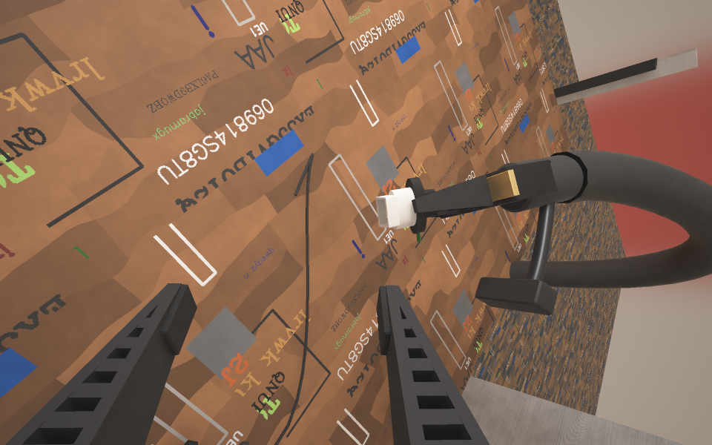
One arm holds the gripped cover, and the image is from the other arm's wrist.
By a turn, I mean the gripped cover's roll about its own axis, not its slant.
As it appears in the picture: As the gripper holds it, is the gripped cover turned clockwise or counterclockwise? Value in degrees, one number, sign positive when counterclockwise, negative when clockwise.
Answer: -13
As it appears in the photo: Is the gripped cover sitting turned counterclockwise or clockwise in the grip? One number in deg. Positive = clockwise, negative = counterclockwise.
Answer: +13
